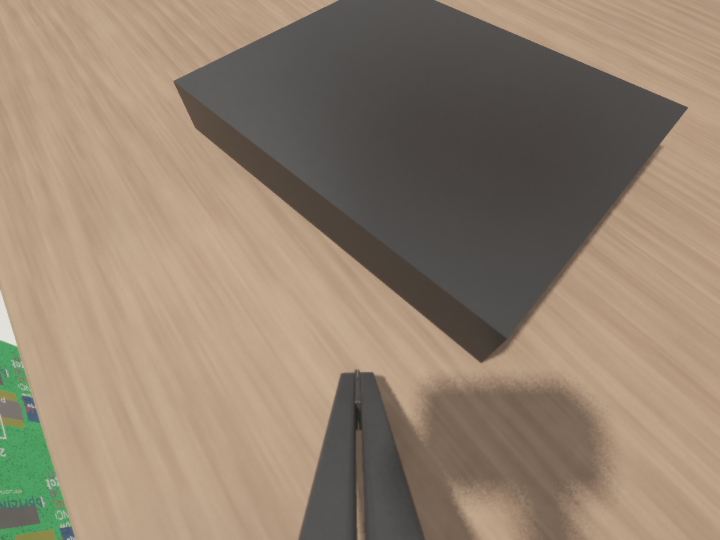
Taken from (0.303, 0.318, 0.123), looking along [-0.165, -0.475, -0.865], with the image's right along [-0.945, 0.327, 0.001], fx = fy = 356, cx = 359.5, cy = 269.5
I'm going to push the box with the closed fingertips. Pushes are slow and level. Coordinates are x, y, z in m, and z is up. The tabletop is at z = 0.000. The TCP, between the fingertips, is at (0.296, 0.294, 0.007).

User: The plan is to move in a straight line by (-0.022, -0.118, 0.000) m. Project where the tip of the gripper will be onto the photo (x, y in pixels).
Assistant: (322, 132)

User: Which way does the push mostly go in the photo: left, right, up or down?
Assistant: up

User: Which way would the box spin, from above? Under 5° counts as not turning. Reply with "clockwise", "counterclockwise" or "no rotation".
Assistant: clockwise

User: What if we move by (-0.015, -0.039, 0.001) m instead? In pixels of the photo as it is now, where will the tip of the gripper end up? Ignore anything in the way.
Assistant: (362, 267)

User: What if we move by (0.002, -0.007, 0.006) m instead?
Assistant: (342, 358)
